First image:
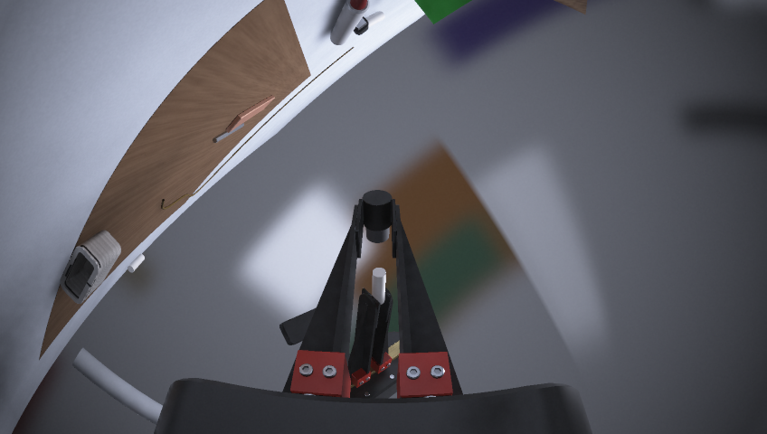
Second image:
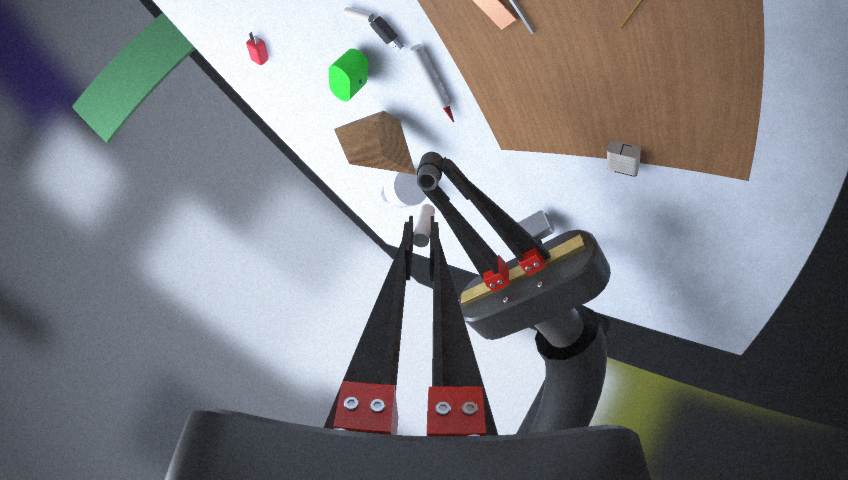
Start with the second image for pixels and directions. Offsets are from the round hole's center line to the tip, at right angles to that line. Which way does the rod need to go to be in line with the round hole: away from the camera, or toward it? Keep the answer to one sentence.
It needs to go toward the camera.
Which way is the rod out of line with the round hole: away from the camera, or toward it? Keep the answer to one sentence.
It is out of line away from the camera.
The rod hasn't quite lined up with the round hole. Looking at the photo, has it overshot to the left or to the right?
It has overshot to the right.
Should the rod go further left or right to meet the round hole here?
left
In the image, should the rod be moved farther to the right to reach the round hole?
No
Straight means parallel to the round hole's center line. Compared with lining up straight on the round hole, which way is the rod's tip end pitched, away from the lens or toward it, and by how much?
Away from the lens, 2°
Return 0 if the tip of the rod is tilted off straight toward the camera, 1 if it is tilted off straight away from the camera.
1
